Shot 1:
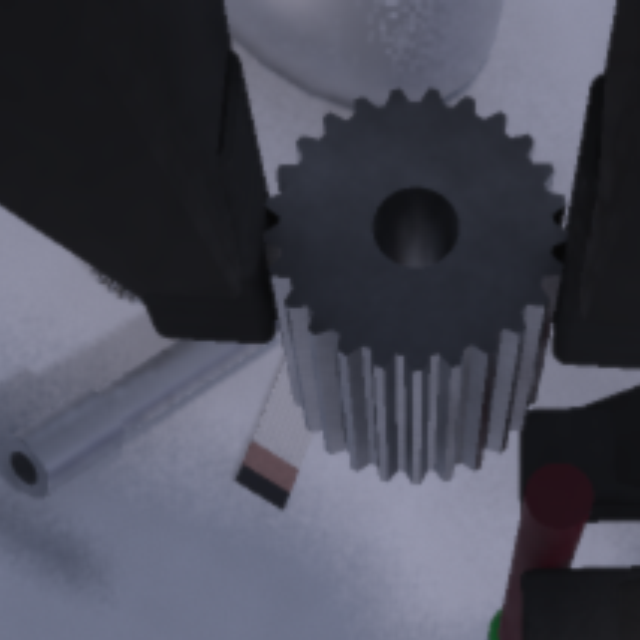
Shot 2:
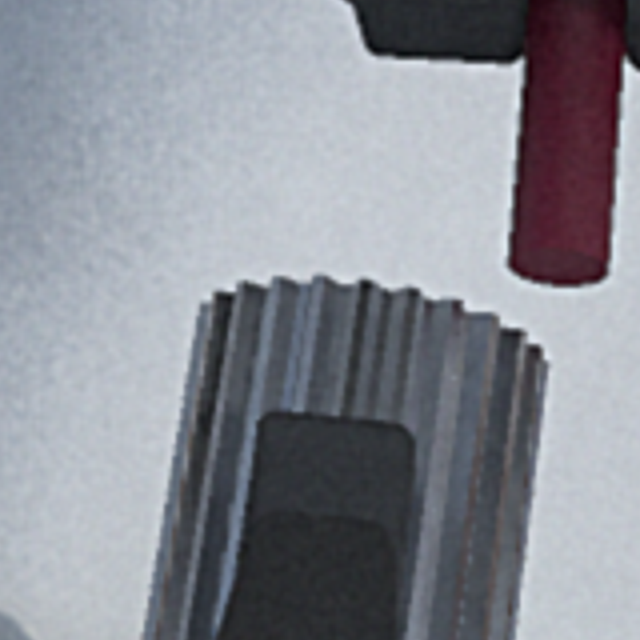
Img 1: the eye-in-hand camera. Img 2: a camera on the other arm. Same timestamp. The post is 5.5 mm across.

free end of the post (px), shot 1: [559, 495]
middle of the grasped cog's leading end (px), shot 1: [415, 364]
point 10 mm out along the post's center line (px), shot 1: [569, 458]
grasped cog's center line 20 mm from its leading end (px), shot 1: [415, 247]
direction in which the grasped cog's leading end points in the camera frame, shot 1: [0.00, 0.19, 0.98]
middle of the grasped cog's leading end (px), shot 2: [374, 344]
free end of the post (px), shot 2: [558, 268]
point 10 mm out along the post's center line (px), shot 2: [544, 448]
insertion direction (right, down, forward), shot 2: [0.07, -0.97, 0.24]
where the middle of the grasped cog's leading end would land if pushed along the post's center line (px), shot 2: [375, 330]
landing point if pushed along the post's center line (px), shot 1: [415, 368]
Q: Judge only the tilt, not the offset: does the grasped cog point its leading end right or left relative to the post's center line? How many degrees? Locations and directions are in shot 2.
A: right, 3 degrees
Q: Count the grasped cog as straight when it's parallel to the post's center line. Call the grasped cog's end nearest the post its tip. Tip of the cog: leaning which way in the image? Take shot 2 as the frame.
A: Right
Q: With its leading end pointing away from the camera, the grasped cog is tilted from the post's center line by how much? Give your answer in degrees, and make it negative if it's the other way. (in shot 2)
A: 1
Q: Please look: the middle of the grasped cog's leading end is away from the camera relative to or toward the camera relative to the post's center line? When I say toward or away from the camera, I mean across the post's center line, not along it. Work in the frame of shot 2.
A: away
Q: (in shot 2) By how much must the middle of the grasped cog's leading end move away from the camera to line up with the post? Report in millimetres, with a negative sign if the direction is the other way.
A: -12.5
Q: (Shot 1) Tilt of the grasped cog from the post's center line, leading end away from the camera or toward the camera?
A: toward
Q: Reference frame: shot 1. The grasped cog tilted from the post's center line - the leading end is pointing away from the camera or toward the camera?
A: toward
